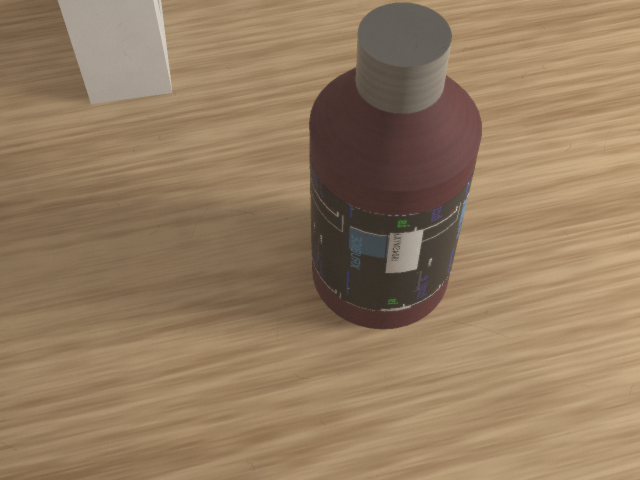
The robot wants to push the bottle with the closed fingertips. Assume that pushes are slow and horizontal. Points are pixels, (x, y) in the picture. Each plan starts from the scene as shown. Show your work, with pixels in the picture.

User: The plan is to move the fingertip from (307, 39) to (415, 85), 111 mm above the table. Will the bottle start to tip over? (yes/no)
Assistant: Center of mass: (388, 190)
The push is 111 mm up, and the edge of the base is 29 mm past the center of mass.
Tipping takes table friction over about 0.3, and most tables have more.
Answer: yes

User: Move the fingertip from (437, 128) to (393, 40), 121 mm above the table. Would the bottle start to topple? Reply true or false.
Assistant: Center of mass: (388, 190)
The push is 121 mm up, and the edge of the base is 29 mm past the center of mass.
Tipping takes table friction over about 0.2, and most tables have more.
Answer: true
